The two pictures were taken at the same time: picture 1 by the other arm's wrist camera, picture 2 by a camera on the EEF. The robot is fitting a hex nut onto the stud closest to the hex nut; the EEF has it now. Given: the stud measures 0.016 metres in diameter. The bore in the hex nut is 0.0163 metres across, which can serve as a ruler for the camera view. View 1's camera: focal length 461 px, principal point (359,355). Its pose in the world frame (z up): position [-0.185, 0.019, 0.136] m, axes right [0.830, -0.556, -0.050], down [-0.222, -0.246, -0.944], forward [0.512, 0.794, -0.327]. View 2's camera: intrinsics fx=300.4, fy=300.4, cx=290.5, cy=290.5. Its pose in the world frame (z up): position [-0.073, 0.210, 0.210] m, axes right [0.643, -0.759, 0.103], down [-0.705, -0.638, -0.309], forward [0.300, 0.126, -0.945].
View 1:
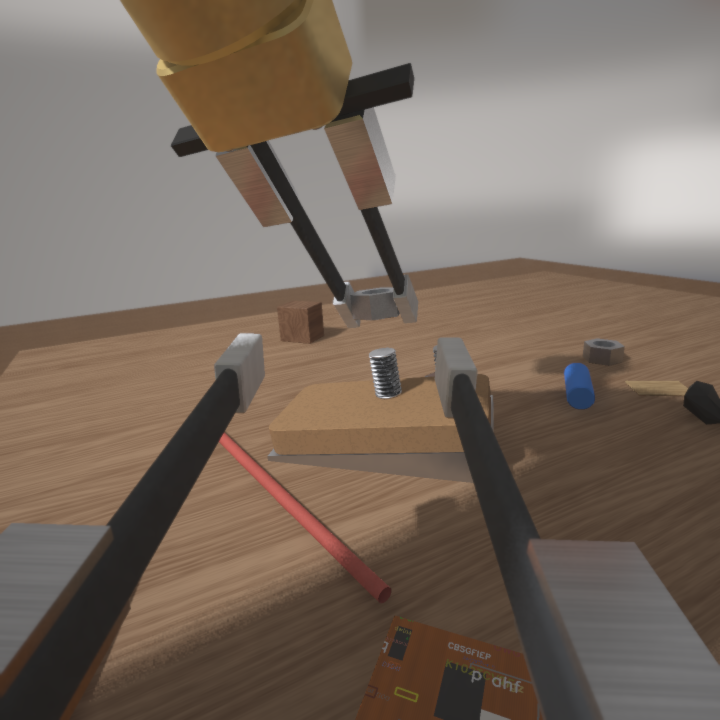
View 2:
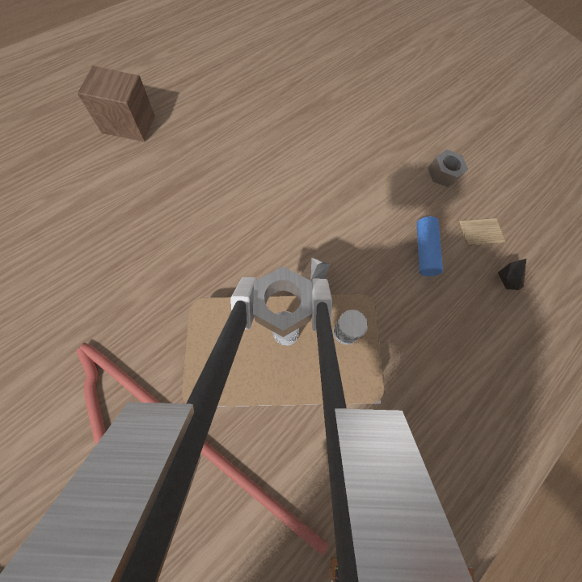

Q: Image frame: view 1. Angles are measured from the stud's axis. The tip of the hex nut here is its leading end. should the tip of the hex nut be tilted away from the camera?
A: yes

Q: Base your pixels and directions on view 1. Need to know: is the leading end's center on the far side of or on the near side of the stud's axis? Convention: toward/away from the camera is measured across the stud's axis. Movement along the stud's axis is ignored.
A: Far side

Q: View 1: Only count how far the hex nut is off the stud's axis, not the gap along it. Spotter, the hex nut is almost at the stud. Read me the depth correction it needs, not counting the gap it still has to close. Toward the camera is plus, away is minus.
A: +4.5 mm
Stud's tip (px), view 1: (381,351)
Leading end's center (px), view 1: (378,315)
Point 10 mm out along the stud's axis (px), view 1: (379,335)
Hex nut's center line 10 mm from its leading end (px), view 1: (376,297)
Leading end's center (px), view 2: (282,306)
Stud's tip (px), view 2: (284,324)
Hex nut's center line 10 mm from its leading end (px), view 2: (283,299)
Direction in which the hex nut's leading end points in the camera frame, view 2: [-0.03, 0.35, 0.94]
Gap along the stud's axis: 20.3 mm
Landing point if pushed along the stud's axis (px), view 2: (284,316)
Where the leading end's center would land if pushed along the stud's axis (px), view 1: (383,349)
